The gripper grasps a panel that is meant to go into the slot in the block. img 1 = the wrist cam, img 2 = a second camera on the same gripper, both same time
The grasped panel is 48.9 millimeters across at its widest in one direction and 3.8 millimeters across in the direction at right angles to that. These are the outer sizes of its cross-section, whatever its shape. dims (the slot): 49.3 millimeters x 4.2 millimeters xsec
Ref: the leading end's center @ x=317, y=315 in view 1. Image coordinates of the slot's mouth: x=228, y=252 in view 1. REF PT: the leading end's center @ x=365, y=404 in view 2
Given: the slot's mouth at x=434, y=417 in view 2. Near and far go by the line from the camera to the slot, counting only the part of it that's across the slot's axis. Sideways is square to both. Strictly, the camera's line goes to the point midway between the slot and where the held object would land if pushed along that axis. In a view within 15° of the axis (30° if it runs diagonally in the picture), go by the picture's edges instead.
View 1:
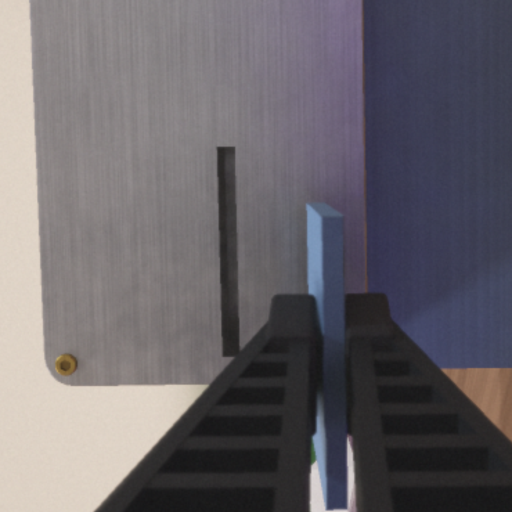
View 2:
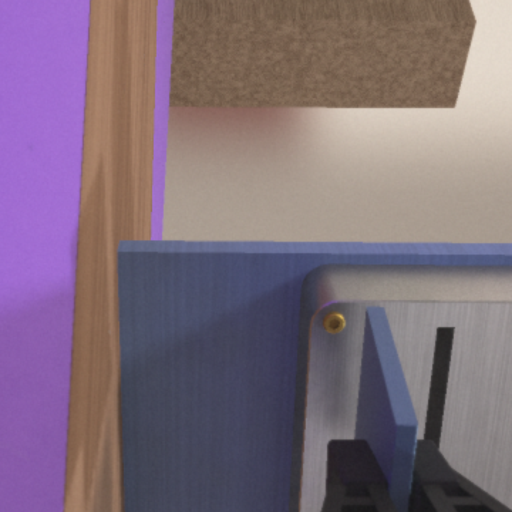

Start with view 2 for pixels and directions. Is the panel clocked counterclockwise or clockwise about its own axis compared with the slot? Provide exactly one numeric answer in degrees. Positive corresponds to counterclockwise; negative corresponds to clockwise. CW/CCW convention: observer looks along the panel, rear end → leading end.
0
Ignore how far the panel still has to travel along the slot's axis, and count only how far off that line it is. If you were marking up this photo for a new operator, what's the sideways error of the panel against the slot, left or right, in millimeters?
Left, 14.0 mm
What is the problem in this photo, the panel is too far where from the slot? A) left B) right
A
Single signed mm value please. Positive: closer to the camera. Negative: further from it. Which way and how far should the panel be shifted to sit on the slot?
-19.2
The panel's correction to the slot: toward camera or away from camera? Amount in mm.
Away from camera, 19.2 mm.
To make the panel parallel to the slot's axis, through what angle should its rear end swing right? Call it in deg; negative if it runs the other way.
3
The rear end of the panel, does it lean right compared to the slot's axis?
No
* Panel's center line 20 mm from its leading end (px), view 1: x=323, y=332
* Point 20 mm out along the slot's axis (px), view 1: x=220, y=263
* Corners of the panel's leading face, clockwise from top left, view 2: x=366, y=306, x=383, y=306, x=365, y=493, x=349, y=492
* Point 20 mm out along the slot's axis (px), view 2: x=453, y=461
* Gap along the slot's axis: 15.7 mm
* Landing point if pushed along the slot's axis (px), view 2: x=356, y=372
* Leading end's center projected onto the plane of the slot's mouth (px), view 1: x=316, y=303
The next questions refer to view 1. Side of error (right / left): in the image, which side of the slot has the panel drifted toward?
Right
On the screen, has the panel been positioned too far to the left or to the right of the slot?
It has been positioned too far to the right.
